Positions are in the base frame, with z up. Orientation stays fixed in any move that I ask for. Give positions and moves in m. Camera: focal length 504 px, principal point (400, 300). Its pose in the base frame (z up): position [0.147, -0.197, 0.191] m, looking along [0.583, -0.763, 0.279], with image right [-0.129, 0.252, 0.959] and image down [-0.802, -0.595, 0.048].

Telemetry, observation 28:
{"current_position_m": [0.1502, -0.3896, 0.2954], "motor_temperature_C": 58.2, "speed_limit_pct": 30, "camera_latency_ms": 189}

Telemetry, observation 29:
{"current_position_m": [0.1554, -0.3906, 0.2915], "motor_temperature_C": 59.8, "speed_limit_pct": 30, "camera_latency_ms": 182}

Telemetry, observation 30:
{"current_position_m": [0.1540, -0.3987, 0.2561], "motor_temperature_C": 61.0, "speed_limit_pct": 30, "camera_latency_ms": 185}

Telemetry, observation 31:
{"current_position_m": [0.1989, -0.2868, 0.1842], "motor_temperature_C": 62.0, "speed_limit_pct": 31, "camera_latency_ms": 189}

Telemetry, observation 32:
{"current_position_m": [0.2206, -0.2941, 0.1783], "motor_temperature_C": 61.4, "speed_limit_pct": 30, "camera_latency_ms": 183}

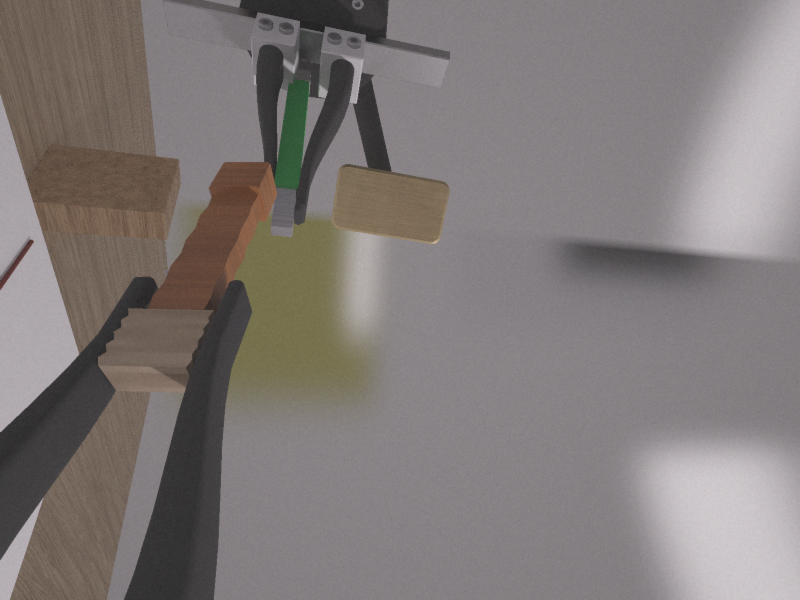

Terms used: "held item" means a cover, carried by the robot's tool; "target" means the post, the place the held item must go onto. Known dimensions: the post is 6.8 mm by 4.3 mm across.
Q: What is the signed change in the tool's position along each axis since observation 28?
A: [0.0704, 0.0955, -0.1171]
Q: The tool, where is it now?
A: [0.2206, -0.2941, 0.1783]
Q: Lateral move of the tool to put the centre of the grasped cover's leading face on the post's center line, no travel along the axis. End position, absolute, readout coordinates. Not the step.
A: [0.2198, -0.3157, 0.1883]
